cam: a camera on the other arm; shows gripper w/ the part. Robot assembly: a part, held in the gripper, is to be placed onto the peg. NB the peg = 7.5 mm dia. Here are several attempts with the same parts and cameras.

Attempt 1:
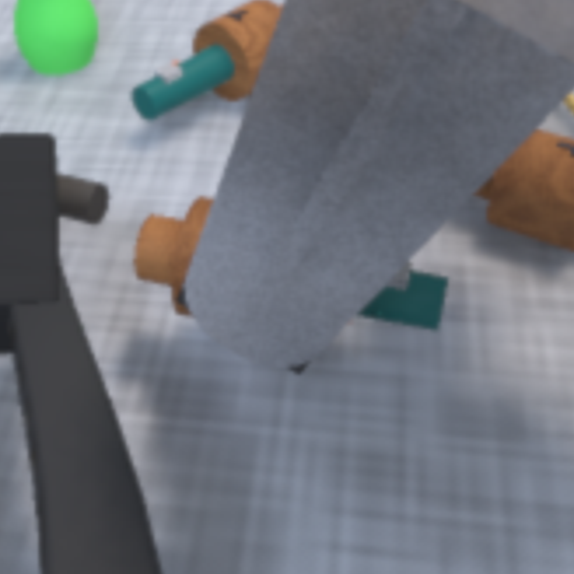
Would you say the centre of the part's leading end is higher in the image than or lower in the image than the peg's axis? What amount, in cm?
lower, 0.53 cm

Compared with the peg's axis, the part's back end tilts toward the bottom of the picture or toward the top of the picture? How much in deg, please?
up, 3°

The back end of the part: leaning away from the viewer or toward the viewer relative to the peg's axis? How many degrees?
away, 6°

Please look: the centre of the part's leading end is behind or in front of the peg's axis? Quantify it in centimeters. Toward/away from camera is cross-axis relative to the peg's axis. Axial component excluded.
behind, 0.33 cm
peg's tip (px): (99, 204)

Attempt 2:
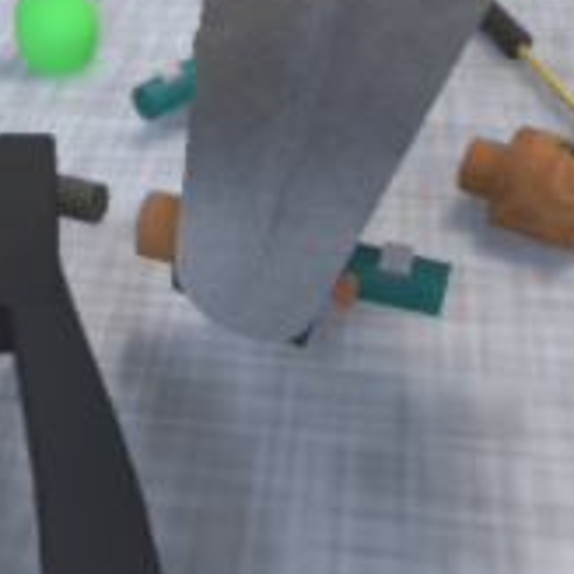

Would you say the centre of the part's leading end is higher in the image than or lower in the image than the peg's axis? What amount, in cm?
lower, 0.13 cm

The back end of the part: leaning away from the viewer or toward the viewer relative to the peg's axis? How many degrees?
away, 7°

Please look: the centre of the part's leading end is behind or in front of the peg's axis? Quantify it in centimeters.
behind, 0.11 cm
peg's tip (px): (99, 204)

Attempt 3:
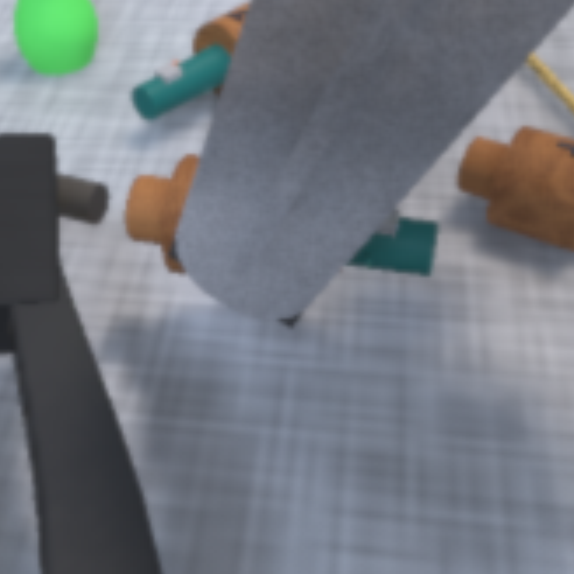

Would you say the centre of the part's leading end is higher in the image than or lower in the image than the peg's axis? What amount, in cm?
higher, 0.09 cm

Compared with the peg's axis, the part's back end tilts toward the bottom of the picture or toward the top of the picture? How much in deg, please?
up, 5°

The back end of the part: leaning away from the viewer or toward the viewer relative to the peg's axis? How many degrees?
away, 3°

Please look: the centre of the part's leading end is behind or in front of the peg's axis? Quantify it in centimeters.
behind, 0.30 cm
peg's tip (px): (99, 204)

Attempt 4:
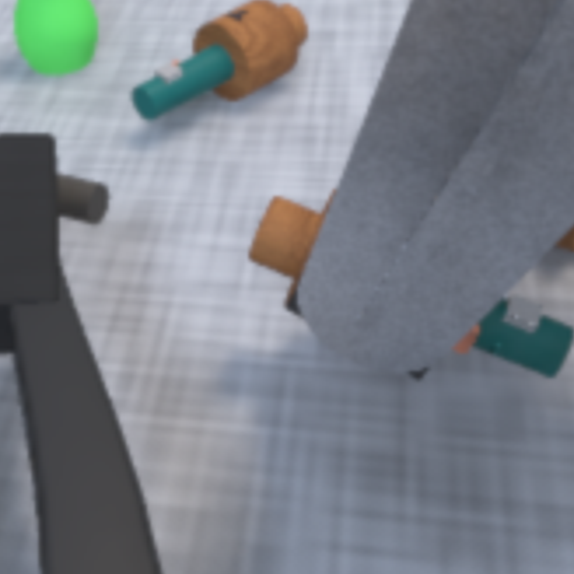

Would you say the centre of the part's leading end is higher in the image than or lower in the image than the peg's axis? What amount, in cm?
higher, 0.24 cm

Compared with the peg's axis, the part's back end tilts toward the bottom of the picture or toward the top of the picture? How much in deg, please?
down, 10°

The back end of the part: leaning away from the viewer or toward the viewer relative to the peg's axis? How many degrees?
away, 12°

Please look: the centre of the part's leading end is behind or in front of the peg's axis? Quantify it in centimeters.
behind, 0.23 cm
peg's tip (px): (99, 204)

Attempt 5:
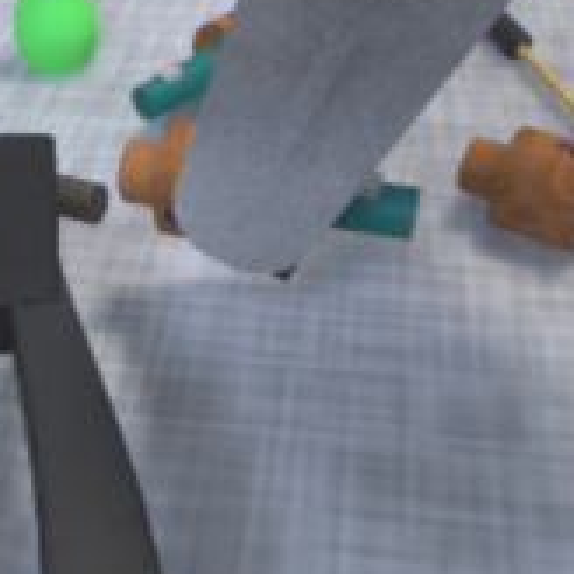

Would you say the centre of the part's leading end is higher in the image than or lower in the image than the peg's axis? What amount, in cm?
higher, 0.71 cm

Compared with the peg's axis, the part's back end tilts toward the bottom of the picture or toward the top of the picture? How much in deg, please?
up, 3°

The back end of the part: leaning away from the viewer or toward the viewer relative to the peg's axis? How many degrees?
away, 4°

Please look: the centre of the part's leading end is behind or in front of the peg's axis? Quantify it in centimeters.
behind, 0.67 cm
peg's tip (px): (99, 204)

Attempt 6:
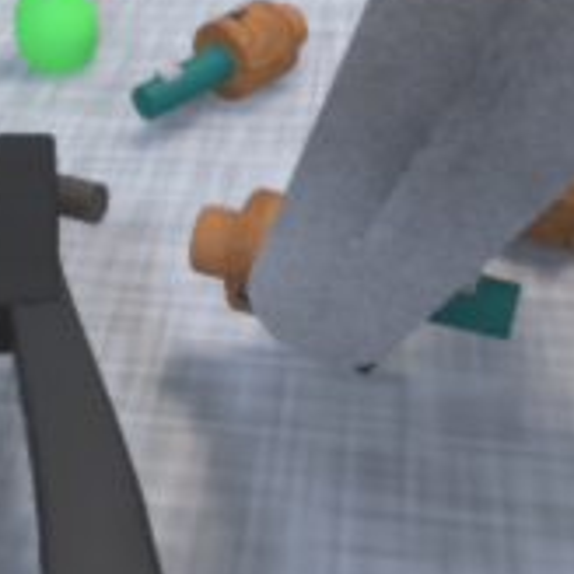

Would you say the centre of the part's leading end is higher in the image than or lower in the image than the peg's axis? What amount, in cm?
lower, 0.16 cm

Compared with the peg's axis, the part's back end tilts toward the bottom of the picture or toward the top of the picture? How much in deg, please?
0°

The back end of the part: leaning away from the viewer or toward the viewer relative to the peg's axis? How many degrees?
0°

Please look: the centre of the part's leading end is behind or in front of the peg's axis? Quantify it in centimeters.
behind, 0.14 cm
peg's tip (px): (99, 204)

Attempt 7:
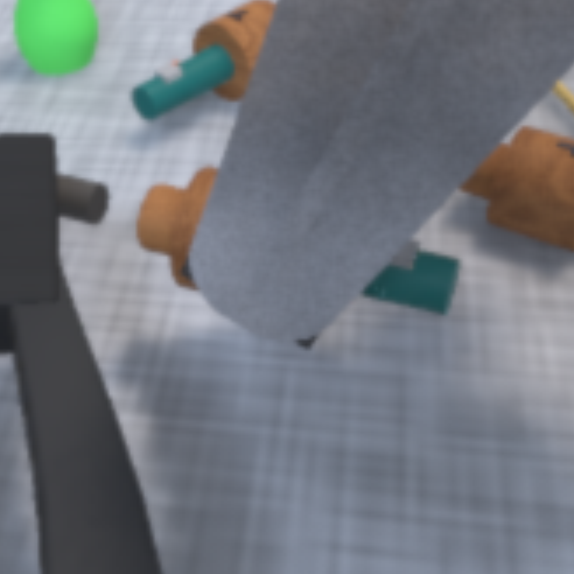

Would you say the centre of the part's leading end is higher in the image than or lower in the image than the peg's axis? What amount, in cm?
0.00 cm

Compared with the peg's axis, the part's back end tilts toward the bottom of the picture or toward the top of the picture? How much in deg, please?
0°

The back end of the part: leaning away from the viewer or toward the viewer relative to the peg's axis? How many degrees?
0°

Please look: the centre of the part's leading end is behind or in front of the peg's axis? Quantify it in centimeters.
0.00 cm
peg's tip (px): (99, 204)

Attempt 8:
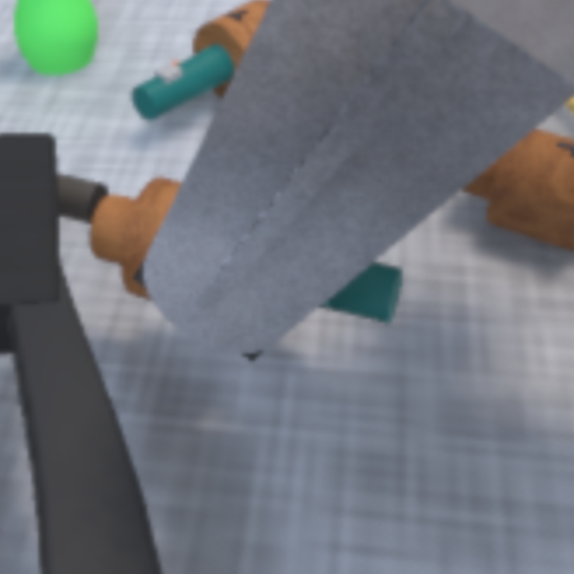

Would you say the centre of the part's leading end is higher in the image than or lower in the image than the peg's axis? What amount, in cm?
lower, 0.35 cm

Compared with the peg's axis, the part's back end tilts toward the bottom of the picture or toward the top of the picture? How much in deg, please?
0°

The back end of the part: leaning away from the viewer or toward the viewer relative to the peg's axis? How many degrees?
0°

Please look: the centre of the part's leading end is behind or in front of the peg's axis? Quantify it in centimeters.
in front, 0.05 cm
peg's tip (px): (99, 204)
